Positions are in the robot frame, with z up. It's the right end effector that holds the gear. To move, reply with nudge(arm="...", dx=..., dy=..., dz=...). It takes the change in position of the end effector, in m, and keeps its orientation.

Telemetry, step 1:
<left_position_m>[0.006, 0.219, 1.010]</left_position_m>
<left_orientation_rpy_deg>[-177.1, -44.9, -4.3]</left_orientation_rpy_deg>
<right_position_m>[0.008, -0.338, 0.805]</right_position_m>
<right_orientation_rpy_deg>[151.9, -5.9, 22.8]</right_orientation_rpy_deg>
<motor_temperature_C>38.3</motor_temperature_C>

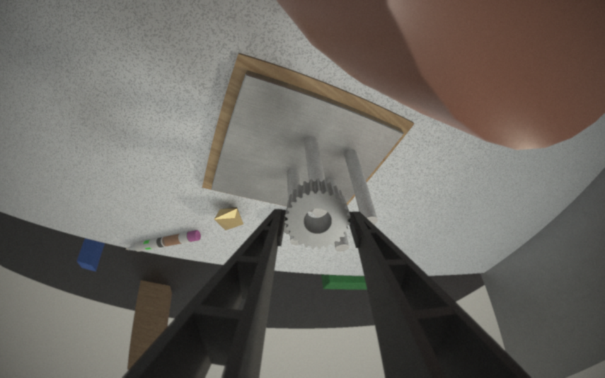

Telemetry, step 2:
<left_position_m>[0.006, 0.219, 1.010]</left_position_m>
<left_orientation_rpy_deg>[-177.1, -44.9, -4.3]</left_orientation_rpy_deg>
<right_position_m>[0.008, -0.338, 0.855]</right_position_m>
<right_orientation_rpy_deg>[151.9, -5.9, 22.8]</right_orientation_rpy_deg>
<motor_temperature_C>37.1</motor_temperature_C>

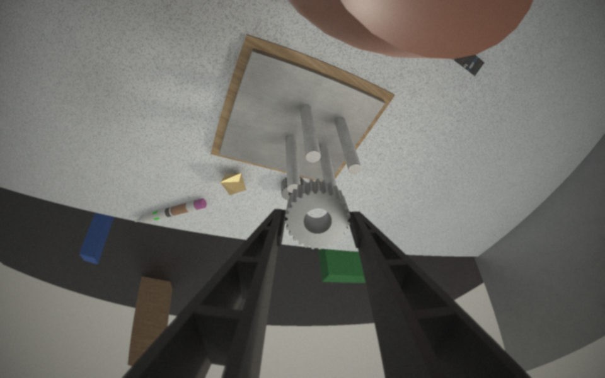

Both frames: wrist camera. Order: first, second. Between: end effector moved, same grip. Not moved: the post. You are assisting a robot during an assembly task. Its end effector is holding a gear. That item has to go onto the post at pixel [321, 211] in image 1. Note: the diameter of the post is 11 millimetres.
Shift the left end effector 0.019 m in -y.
nudge(arm="left", dx=0.000, dy=-0.019, dz=0.000)
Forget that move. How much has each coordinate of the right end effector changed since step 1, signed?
[0.000, 0.000, 0.050]
